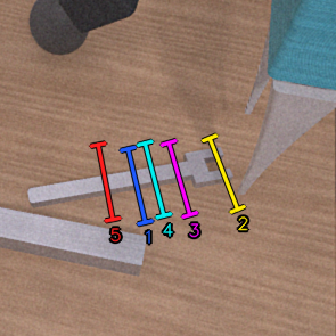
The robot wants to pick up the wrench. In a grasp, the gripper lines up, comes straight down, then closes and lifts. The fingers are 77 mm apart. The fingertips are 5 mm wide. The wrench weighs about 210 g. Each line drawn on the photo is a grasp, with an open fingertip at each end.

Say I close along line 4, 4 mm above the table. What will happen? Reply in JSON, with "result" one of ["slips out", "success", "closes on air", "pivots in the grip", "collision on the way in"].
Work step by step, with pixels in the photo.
Open fingertips: [145, 143] and [163, 215]
Way in: clear.
The fingers overlap it by 5 mm from their tips.
Width at the pads: 14 mm
Once gripped, the pads press on it head-on.
Weight: about 210 g
Center of mass: [138, 179], 14 mm horizontally from the middle of where it's gripped
The pads can hold that.
Answer: {"result": "success"}
